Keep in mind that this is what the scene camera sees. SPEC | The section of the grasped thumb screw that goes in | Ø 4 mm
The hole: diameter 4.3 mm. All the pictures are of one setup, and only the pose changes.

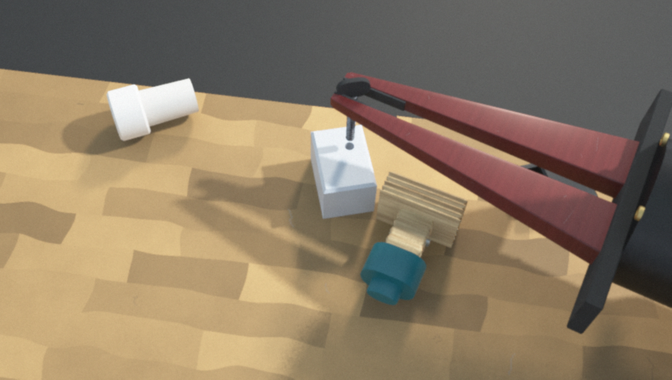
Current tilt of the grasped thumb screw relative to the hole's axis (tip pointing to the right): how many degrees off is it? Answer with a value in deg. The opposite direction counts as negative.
0

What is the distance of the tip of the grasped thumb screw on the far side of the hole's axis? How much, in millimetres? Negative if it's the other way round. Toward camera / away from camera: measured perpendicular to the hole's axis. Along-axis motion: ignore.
0

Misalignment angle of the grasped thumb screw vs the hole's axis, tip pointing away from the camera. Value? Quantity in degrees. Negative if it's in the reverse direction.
0

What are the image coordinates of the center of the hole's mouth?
x=349, y=146

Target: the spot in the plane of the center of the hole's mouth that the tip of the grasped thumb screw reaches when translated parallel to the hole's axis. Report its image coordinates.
x=349, y=146

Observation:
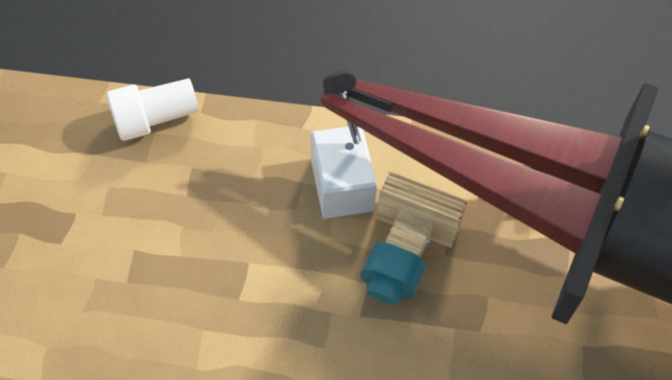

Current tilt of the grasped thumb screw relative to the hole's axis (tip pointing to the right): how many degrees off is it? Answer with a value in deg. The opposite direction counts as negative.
16

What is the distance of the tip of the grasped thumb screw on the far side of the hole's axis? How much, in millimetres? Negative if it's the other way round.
1

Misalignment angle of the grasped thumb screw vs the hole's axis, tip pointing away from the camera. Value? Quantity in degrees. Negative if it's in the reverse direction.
-9

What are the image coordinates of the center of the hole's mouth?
x=349, y=146

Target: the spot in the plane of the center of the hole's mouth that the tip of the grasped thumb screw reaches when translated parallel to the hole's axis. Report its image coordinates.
x=357, y=145

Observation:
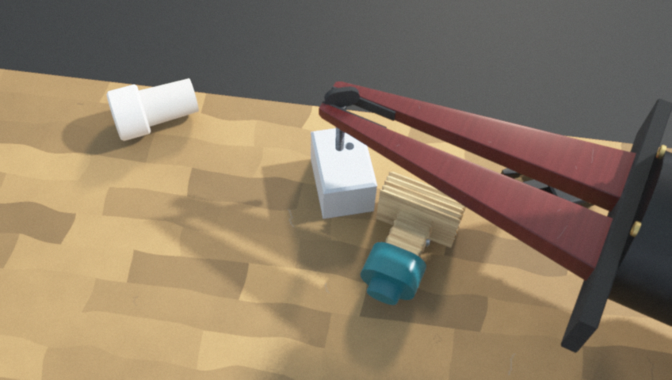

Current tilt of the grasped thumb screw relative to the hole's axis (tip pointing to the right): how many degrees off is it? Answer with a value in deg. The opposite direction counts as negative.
0

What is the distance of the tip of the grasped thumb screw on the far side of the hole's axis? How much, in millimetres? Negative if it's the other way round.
-9

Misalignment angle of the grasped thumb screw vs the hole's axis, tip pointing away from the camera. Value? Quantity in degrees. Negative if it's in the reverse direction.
0

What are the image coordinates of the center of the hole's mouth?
x=349, y=146

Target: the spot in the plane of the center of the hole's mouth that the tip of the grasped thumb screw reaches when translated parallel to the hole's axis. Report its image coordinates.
x=338, y=161

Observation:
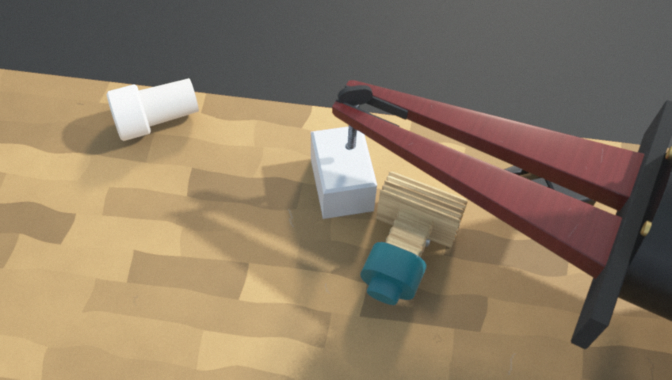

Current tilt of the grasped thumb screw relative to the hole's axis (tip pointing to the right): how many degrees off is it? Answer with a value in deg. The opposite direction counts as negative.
0

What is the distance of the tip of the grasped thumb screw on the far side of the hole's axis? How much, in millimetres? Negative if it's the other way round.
-6

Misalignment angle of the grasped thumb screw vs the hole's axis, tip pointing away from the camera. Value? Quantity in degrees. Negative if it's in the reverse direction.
0

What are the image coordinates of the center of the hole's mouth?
x=349, y=146

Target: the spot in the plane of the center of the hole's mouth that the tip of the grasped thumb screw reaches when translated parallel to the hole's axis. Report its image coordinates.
x=350, y=156

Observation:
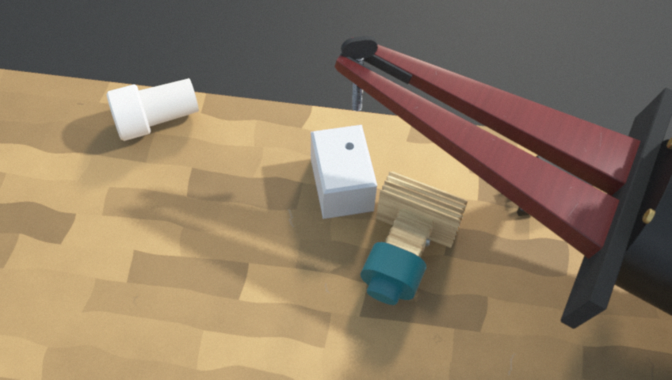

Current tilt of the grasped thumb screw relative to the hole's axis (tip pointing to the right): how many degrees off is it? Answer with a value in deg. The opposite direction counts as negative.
1

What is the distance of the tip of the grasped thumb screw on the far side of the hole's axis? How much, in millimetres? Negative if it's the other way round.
-1

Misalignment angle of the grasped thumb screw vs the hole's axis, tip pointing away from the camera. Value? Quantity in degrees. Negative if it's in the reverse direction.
-3

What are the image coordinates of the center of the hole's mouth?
x=349, y=146

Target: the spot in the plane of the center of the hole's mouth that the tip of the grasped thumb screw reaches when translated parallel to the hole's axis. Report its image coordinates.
x=353, y=148

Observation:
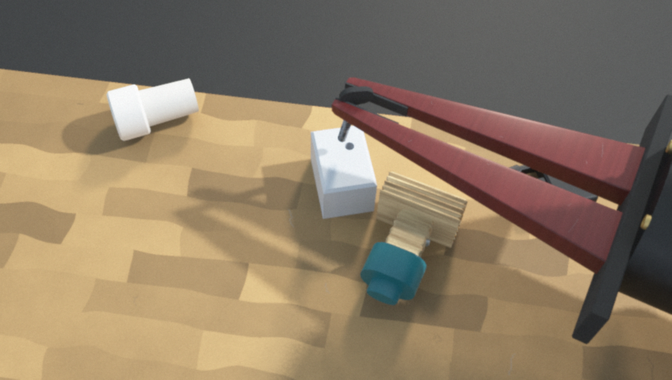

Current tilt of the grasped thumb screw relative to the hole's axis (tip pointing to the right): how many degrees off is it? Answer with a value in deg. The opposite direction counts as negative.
-8

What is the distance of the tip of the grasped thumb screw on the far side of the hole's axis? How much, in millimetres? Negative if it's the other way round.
-2

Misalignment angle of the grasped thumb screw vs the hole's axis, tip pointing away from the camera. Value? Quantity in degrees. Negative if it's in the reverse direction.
5

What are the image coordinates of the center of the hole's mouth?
x=349, y=146

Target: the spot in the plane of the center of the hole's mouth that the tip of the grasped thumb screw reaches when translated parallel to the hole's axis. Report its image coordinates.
x=341, y=148
